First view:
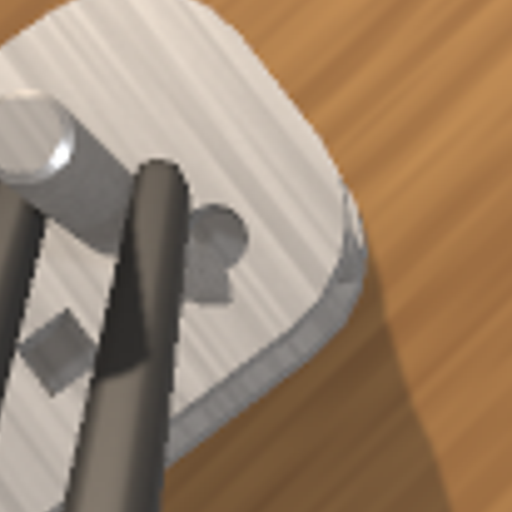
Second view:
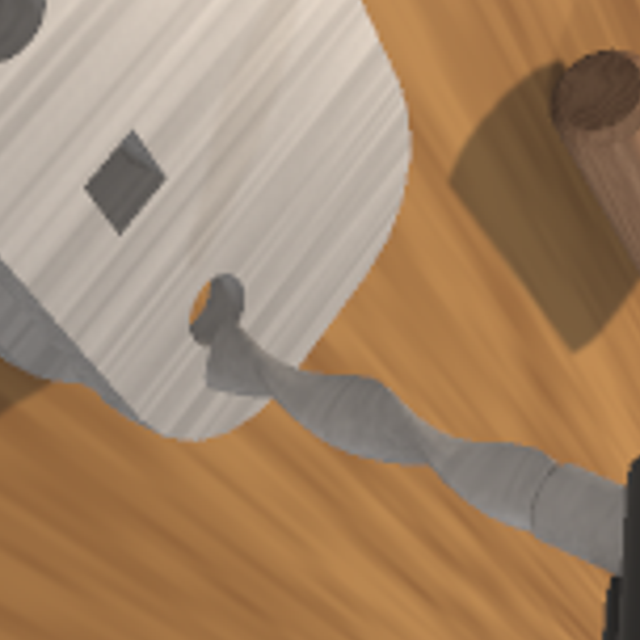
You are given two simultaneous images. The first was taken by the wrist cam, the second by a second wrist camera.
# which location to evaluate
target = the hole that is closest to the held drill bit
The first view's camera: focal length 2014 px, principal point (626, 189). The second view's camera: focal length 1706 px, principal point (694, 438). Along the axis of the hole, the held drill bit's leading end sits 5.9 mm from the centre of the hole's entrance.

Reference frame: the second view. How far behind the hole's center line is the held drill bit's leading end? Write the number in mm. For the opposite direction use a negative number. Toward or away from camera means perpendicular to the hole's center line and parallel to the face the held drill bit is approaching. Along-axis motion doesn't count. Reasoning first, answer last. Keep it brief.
The second view: leading end at (220, 353), hole at (217, 310)
The first view: leading end at (200, 289), hole at (212, 238)
Let g be the gap along the axis, d the offset away from the second view's camera, and s the offset downward in the second view
s ≈ 3.3 mm
In the second view it looks 1.6 mm out along the axis: 0.79 g + 0.61 d - 0.01 s = 1.6
In the first view it looks -4.1 mm across the axis (right is positive): 0.97 d + 0.24 s = -4.1
Solving: g = 6.0 mm, d = -5.0 mm
Answer: -5.0
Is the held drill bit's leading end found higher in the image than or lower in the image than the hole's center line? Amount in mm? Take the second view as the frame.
Lower, 3.3 mm
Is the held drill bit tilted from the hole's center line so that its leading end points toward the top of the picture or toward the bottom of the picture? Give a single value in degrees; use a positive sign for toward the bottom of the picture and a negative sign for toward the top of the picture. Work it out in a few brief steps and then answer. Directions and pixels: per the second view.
Leading end at (220, 353)
30 mm back along its center line: (507, 480)
If it were straight, that would be at (507, 481)
The difference has a component of 0.8 px toward the top of the picture
At about 12.7 px/mm, that's 0.8 / 12.7 = 0.1 mm
Its back end leans asin(0.1 / 30) = 0° that way
Answer: 0
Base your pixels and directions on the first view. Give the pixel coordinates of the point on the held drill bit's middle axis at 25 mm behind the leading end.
(143, 239)
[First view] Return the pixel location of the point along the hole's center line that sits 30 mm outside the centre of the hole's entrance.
(148, 171)
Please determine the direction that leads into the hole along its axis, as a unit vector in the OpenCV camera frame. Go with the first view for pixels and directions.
[-0.02, 0.21, 0.98]
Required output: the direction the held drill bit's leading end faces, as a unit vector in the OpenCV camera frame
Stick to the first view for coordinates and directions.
[-0.02, 0.21, 0.98]
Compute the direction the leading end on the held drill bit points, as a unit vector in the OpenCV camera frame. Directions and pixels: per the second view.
[-0.86, -0.35, 0.37]
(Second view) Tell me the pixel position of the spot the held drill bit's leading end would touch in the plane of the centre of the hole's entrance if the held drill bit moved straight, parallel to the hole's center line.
(168, 330)
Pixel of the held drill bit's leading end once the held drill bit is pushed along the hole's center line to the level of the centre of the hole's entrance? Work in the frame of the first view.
(212, 299)
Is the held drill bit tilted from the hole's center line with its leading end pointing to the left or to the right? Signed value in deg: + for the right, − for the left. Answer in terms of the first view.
0
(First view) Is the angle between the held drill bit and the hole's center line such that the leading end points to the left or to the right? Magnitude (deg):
0 deg
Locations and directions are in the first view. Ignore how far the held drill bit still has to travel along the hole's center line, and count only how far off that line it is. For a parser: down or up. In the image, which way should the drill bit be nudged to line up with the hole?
up
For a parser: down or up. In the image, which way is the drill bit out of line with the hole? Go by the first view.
down
